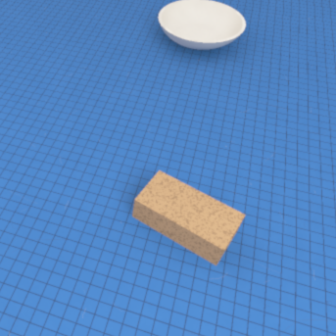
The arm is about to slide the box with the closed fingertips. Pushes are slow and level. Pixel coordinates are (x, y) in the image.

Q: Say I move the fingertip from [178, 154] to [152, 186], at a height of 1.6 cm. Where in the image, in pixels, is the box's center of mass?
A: [186, 215]

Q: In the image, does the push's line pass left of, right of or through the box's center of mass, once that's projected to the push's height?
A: Left of it

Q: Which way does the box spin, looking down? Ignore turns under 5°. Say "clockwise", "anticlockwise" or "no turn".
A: anticlockwise
